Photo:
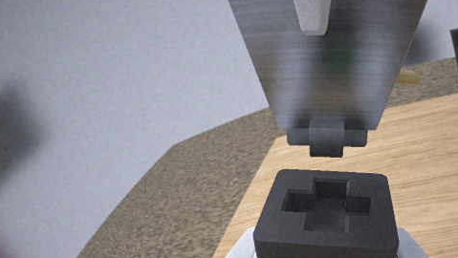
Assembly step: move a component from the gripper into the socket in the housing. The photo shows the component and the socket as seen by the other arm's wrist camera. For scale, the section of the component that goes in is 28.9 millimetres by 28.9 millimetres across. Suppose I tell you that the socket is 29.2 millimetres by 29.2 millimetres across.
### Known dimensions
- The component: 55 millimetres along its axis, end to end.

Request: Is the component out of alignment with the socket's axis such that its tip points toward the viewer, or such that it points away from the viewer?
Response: away
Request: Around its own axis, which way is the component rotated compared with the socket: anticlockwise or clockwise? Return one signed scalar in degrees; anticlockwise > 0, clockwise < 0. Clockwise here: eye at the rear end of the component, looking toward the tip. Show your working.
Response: Across its tip, its midline runs from (291, 139) to (363, 140)
Matched to the socket, that would run from (291, 138) to (363, 141)
So it's rolled about 2° anticlockwise
Answer: 2
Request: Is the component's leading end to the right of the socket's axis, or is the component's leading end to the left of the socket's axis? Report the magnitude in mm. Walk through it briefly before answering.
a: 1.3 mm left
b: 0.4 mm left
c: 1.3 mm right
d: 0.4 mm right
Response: Tip at (327, 139), socket at (329, 201)
Gap along the axis ≈ 13.1 mm
Pushed straight in, it lands at (326, 169)
Its miss has a component of 3.4 px to the left
Scale that way ≈ 2.71 px/mm
Offset = 3.4 / 2.71 = 1.3 mm
Answer: a
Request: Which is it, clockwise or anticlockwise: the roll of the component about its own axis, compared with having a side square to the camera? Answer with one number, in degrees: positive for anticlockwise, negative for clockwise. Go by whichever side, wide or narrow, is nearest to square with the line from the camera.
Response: -1
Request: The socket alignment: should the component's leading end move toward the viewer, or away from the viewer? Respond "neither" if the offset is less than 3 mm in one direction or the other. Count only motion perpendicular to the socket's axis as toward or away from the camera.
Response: toward
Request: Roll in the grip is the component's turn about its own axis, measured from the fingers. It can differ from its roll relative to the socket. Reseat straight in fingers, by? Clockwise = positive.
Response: +15°
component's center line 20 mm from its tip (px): (327, 89)
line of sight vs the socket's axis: 55 deg
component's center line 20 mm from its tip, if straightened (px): (328, 88)
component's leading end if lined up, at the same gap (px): (330, 167)
